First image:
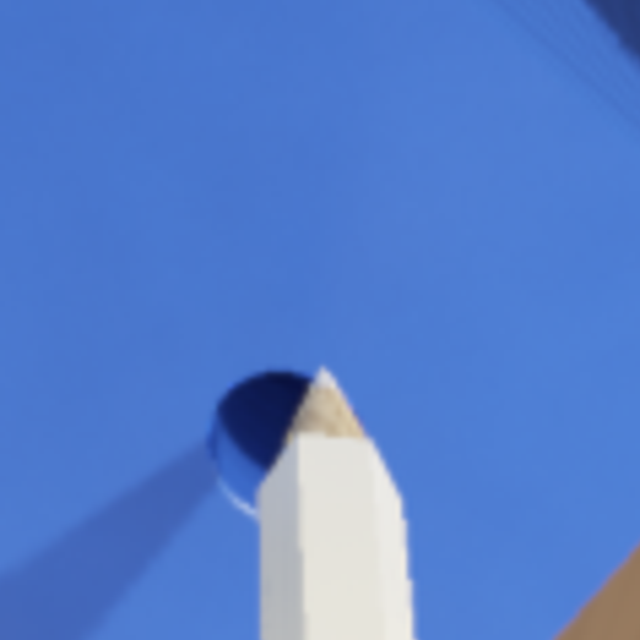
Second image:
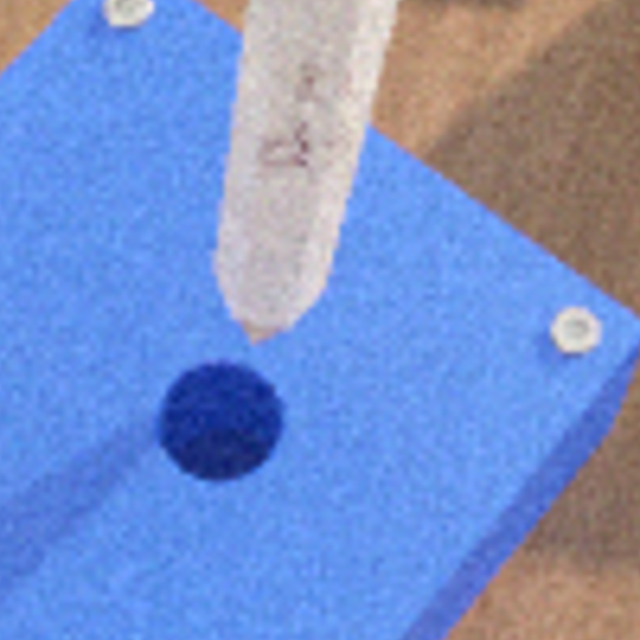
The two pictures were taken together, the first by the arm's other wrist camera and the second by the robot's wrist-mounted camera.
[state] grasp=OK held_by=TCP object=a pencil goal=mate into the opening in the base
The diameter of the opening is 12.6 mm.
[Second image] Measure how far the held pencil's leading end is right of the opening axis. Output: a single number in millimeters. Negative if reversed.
4.5
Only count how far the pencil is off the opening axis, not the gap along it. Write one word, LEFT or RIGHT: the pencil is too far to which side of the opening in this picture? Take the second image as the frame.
RIGHT
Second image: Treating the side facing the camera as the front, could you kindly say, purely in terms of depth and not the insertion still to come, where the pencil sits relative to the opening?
Behind it
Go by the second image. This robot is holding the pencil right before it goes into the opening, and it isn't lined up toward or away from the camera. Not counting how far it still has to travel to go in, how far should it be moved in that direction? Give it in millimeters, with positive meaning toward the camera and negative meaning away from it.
+7.0 mm
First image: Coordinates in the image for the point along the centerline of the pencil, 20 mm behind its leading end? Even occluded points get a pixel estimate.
[331, 524]
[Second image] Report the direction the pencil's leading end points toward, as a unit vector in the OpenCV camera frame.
[-0.09, 0.34, 0.94]
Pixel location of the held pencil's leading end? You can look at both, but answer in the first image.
[323, 376]
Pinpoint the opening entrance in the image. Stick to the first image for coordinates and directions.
[287, 450]
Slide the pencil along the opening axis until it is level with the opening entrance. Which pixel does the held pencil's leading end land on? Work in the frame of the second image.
[257, 350]
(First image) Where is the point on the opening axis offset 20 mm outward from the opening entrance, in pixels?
[267, 596]
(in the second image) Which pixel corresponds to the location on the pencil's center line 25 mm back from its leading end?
[276, 242]
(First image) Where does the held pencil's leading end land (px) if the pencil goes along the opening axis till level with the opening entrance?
[325, 358]
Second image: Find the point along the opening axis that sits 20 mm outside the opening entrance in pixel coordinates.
[209, 349]
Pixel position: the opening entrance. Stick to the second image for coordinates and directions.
[219, 420]
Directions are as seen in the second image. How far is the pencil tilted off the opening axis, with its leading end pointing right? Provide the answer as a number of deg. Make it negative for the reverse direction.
-5
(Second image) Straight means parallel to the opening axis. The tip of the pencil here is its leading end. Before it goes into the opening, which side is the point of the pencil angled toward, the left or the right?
It's angled toward the left.
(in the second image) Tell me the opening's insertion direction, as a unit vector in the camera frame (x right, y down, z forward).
[0.00, 0.34, 0.94]
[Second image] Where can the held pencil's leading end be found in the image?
[257, 341]
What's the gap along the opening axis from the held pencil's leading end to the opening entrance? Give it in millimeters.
2.6 mm
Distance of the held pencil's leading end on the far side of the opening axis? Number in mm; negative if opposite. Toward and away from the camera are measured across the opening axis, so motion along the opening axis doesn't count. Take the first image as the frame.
-8.1
